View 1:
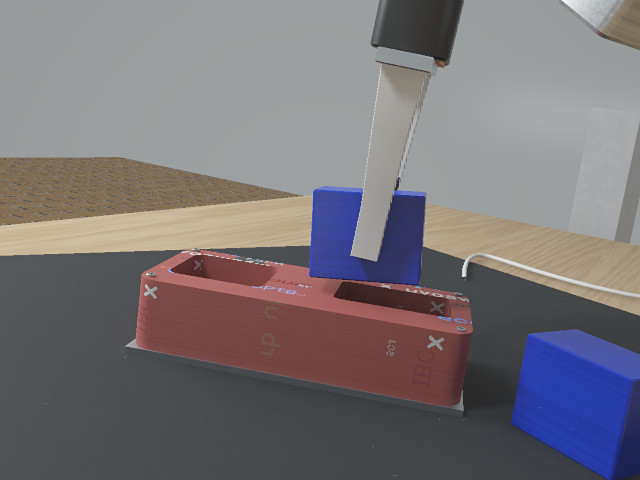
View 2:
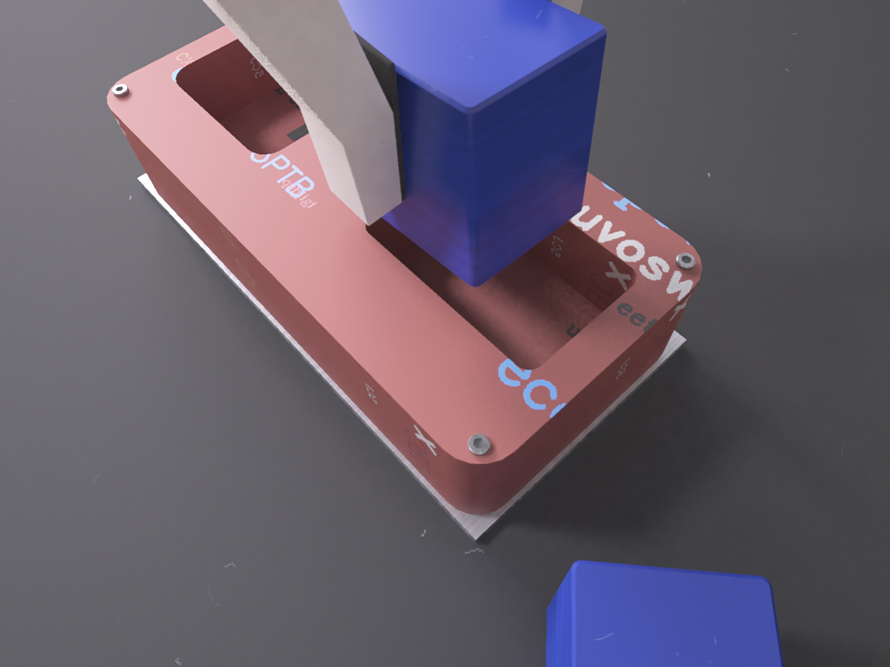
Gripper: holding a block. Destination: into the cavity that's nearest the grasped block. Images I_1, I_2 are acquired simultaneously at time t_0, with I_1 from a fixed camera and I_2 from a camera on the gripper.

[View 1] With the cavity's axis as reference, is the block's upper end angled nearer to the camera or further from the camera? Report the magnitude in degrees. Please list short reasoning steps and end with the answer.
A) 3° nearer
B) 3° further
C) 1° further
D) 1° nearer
If it were straight, the block would be seen about 77° from end-on
It's seen about 80° from end-on
Its upper end leans 80 - 77 = 3° further from the camera, so its lower end points nearer to the camera
Final answer: B

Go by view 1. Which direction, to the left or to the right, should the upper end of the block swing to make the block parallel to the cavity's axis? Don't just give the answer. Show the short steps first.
Lower end at [366, 275]
10 mm back along its center line: [367, 255]
If it were straight, that would be at [369, 255]
The difference has a component of 1.9 px to the left
At about 2.07 px/mm, that's 1.9 / 2.07 = 0.9 mm
Its upper end leans asin(0.9 / 10) = 5° that way, so its lower end points to the right
Final answer: Right
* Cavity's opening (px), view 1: [393, 298]
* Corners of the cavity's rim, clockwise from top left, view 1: [342, 280], [450, 298], [451, 318], [332, 297]
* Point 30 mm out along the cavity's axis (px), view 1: [403, 238]
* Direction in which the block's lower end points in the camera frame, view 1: [-0.05, 0.99, 0.13]
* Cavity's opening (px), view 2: [496, 249]
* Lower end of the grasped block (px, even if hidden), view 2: [448, 190]
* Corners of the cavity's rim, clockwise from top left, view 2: [359, 224], [471, 148], [643, 276], [528, 376]
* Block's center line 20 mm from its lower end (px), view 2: [443, 114]
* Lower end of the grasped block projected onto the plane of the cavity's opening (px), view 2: [449, 218]
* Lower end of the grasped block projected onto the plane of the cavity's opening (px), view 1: [363, 293]

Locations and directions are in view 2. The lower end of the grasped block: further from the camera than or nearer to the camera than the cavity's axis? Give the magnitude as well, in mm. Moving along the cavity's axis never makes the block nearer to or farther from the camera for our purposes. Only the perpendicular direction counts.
9.4 mm further

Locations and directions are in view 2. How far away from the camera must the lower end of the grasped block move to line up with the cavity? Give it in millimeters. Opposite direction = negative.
-9.4

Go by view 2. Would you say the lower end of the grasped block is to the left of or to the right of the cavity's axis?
Left

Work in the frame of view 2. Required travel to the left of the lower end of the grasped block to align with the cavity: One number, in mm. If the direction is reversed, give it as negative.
-11.2
